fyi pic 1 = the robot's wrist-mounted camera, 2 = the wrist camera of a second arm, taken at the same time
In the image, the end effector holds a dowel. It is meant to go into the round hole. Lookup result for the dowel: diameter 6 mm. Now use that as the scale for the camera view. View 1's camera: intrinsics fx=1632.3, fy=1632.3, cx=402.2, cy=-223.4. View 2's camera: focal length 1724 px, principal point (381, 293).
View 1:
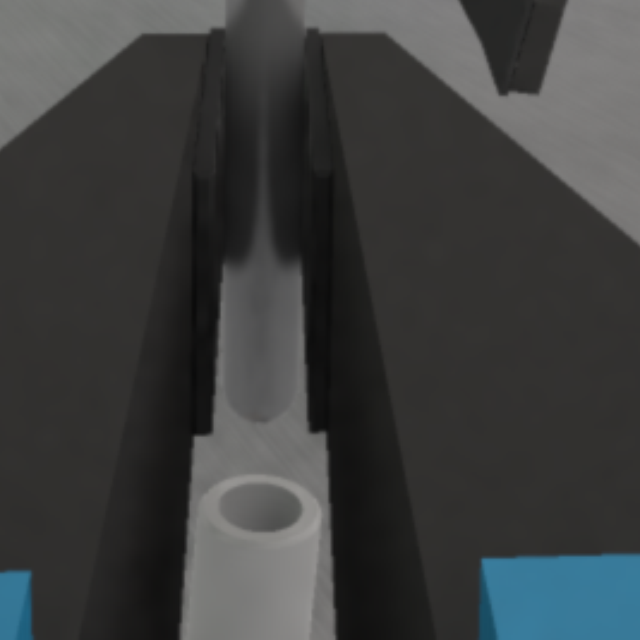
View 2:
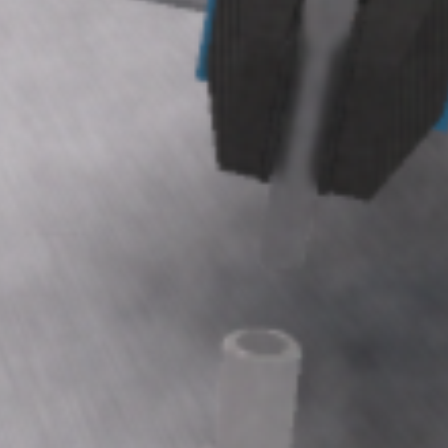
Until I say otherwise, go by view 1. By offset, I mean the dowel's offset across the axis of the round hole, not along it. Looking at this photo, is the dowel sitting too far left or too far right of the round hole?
It's sitting too far left.

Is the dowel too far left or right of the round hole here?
left

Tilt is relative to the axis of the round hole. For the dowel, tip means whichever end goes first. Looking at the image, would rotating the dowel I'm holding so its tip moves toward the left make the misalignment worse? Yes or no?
No

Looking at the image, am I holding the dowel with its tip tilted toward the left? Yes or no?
No

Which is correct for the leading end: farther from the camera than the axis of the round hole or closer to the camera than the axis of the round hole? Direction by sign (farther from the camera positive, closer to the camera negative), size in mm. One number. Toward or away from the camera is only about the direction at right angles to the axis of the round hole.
-2.2

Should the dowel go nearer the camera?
No
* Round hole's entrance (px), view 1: (260, 506)
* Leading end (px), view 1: (260, 417)
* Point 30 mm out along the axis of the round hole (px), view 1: (295, 148)
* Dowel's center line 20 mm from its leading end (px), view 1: (263, 172)
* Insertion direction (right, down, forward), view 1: [-0.10, 0.99, 0.14]
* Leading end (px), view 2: (277, 273)
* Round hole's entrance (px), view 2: (262, 343)
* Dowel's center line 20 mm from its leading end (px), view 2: (306, 122)
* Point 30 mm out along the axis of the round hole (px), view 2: (286, 115)
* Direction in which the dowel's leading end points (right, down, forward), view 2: [-0.20, 0.91, 0.37]
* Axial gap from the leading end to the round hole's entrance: 8.8 mm
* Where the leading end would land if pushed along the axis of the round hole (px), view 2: (270, 337)
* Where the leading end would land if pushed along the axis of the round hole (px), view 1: (250, 522)
